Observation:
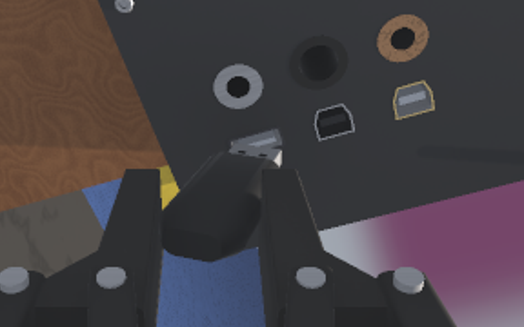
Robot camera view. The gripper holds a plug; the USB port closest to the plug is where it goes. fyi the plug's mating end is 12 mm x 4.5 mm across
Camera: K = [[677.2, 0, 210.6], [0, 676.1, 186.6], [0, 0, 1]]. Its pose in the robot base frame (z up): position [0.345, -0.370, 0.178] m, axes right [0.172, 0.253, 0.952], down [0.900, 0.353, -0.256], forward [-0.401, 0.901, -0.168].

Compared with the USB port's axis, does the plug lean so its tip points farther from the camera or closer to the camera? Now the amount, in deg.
13° farther
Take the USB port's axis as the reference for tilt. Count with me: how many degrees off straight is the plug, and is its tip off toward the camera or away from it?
13 degrees, away from the camera.
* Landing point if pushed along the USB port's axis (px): (256, 145)
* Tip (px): (258, 154)
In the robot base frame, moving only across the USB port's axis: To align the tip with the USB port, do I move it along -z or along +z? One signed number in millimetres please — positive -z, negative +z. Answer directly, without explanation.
0
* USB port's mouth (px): (256, 142)
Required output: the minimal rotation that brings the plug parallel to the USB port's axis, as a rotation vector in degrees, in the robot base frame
[-8, -13, 16]
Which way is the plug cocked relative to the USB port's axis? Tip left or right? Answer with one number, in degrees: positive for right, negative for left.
+18
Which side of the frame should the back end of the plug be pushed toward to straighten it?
Right
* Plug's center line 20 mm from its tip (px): (234, 185)
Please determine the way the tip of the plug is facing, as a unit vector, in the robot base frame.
[-0.65, 0.72, 0.26]
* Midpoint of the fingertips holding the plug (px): (211, 211)
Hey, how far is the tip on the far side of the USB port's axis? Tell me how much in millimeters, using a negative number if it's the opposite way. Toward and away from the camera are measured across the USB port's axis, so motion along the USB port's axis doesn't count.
+1
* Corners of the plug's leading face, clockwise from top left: (235, 142), (281, 149), (280, 165), (234, 159)
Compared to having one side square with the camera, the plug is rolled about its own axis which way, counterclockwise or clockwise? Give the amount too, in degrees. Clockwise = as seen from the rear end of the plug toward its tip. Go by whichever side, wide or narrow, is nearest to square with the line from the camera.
30° counterclockwise
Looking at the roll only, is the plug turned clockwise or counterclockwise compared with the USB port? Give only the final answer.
Clockwise
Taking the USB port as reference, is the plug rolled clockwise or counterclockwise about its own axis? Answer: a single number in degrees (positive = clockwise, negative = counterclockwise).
+18
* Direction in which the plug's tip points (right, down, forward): [0.32, -0.40, 0.86]
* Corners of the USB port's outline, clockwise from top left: (230, 141), (277, 128), (282, 144), (236, 157)
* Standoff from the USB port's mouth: 4 mm
